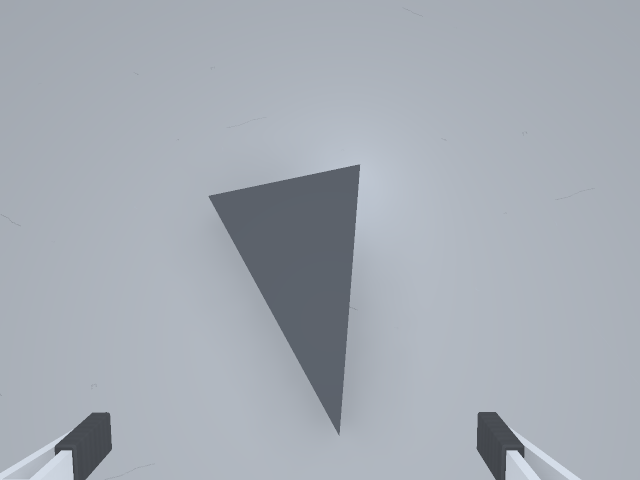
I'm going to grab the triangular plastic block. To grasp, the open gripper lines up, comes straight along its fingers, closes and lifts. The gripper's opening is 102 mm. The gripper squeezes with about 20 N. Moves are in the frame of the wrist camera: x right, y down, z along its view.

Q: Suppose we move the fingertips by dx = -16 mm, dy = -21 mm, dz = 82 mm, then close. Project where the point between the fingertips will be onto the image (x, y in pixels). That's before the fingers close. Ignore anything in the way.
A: (272, 306)

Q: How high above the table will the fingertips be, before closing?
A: 13 mm

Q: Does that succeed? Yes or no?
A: Yes

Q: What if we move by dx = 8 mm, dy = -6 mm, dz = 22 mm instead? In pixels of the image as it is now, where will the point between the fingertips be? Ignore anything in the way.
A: (321, 380)

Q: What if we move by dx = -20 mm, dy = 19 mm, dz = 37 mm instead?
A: (246, 433)

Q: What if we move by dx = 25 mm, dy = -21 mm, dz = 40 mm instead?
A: (366, 324)

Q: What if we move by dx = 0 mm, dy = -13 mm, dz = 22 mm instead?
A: (297, 360)
